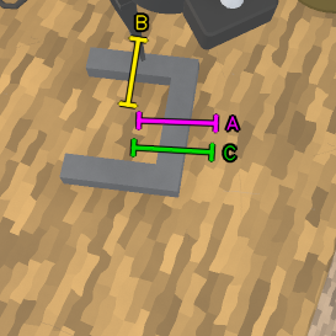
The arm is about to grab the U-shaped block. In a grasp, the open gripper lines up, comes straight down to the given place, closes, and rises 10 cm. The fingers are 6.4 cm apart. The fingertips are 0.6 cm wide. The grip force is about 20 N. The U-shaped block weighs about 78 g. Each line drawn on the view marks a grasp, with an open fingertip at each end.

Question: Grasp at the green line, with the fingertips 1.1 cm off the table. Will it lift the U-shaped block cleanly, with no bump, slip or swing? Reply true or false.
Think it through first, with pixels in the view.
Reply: Open fingertips: (133, 147) and (211, 152)
Way in: clear.
The fingers overlap it by 0.5 cm from their tips.
Width at the pads: 2.0 cm
Once gripped, the pads press on it head-on.
Weight: about 78 g
Center of mass: (145, 121), 3.5 cm horizontally from the middle of where it's gripped
The pads can hold that.
Answer: true
